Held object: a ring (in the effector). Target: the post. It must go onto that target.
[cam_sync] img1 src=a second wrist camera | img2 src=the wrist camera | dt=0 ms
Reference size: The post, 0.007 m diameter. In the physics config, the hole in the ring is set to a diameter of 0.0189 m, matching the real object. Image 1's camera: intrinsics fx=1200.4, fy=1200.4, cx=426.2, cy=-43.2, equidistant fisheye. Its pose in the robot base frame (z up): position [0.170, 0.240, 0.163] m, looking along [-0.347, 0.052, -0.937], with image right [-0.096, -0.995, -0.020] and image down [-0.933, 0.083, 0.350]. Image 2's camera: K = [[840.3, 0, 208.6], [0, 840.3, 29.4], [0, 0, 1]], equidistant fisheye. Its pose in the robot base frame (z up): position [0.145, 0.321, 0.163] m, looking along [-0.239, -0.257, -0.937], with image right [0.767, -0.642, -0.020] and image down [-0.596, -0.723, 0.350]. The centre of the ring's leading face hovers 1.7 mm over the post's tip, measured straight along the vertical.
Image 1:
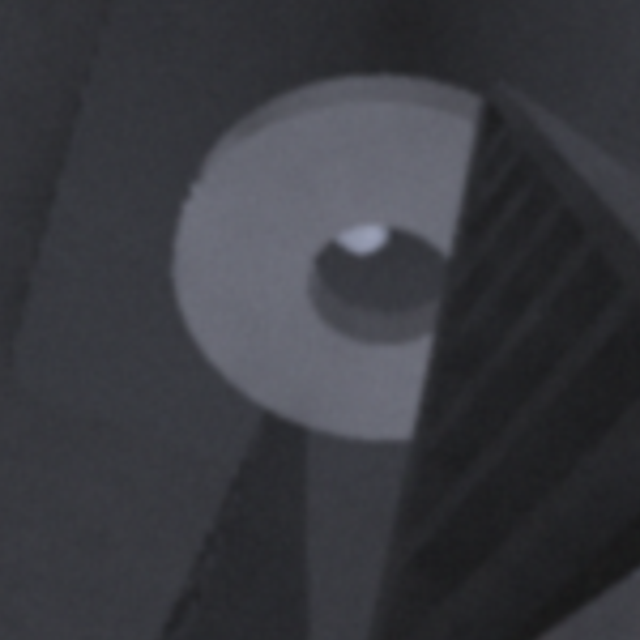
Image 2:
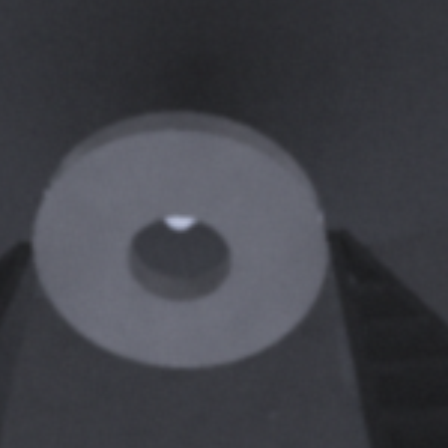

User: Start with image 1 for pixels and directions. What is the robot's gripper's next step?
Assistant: It's lined up and straight, so push it straight on.

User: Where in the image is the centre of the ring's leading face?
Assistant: [384, 255]

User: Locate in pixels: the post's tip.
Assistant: [360, 236]

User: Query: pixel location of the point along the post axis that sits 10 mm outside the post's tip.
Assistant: [355, 280]

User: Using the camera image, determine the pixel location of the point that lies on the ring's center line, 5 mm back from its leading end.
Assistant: [382, 277]

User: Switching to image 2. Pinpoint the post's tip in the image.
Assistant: [179, 216]

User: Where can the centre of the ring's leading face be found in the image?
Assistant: [181, 238]

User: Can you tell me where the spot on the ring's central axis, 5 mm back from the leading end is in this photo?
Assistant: [179, 253]

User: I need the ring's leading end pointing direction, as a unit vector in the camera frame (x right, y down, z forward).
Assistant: [0.02, -0.35, 0.94]

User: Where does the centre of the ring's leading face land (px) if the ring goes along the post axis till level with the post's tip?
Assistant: [181, 232]

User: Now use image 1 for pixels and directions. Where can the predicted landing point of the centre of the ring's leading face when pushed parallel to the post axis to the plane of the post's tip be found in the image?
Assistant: [385, 248]
